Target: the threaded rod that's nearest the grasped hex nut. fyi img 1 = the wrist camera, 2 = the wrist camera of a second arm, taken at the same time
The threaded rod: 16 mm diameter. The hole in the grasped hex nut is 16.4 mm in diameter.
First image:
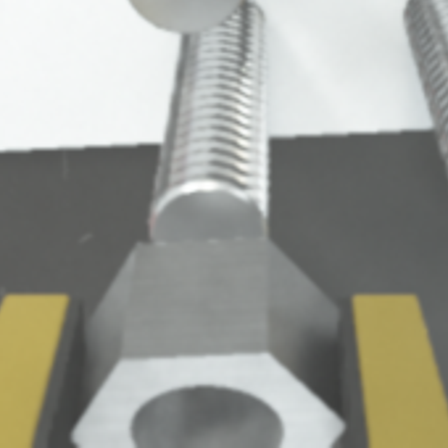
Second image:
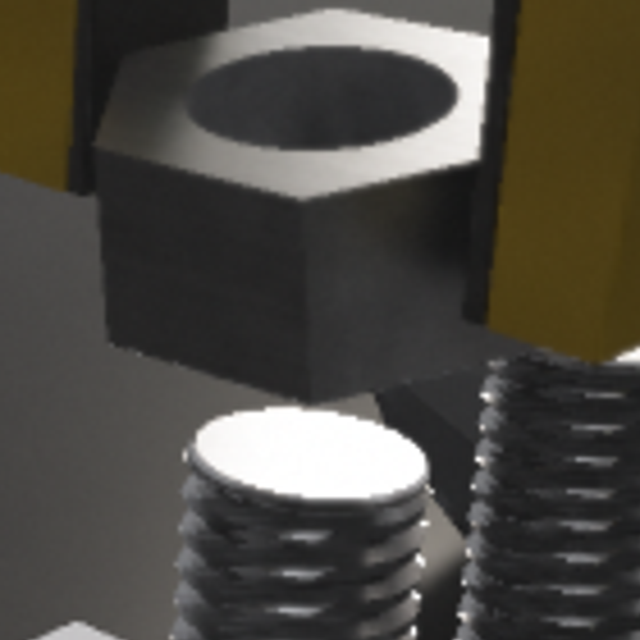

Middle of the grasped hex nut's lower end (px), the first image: [213, 312]
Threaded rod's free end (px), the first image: [208, 234]
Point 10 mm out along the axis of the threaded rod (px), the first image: [203, 294]
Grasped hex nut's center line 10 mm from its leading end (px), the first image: [209, 397]
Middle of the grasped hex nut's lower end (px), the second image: [327, 294]
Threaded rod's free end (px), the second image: [308, 451]
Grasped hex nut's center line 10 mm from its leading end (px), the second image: [321, 150]
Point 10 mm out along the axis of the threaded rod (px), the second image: [321, 306]
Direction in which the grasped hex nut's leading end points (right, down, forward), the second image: [0.13, 0.91, 0.39]
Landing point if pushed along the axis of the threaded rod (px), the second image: [312, 462]
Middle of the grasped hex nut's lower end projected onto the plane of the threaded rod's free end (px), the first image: [218, 242]
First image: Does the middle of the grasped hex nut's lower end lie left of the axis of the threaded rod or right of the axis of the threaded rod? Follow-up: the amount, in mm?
Right, 1.3 mm
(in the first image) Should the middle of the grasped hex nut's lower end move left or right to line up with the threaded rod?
Left
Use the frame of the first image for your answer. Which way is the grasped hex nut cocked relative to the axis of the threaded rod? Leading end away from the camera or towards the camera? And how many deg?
Towards, 10 degrees
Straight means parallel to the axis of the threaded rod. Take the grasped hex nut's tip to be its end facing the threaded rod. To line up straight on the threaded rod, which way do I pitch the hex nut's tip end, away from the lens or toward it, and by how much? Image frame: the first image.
Away from the lens, 10°
